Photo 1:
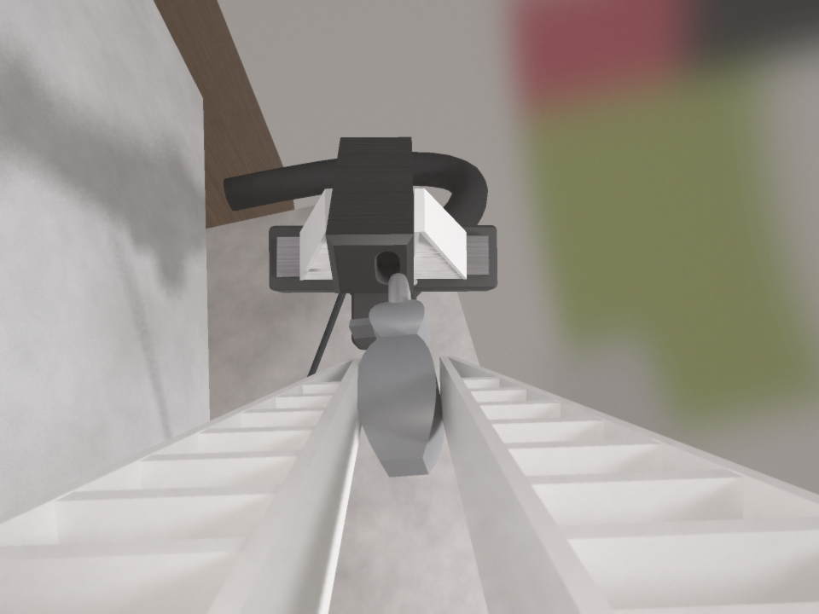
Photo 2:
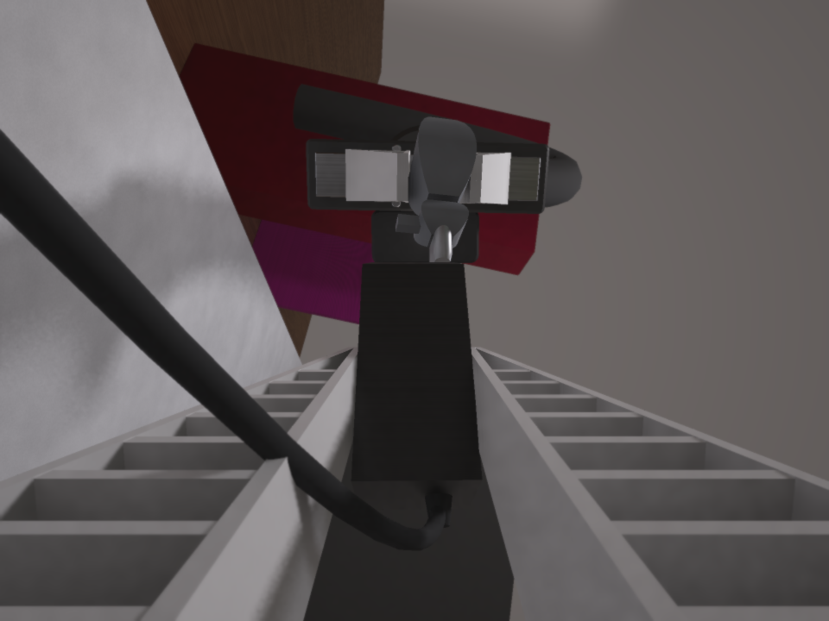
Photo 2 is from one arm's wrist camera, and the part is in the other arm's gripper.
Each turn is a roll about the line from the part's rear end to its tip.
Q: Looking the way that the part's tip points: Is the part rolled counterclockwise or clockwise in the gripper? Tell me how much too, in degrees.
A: 8° counterclockwise

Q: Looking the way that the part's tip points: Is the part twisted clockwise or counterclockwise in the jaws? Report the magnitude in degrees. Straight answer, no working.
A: 8° counterclockwise
